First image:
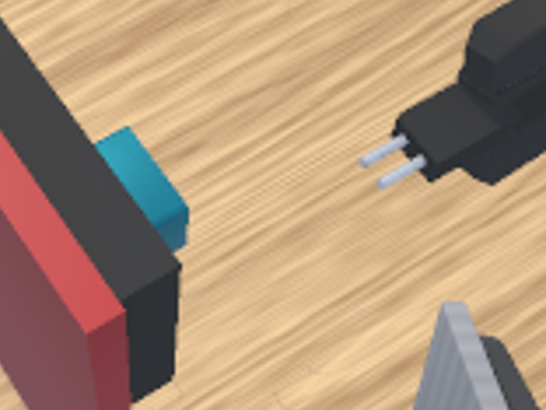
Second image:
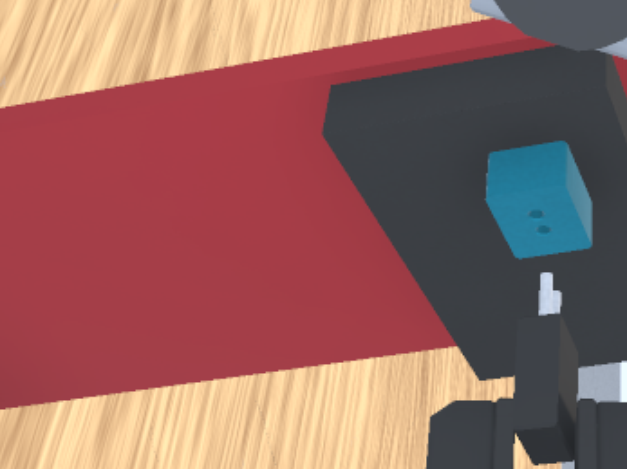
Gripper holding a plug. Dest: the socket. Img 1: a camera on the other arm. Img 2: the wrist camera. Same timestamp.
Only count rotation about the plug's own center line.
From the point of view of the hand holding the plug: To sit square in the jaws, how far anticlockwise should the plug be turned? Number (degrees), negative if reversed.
-15
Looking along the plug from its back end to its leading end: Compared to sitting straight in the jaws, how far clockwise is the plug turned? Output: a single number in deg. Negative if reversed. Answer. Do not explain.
-15
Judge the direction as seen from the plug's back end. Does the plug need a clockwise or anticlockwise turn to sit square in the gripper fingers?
clockwise
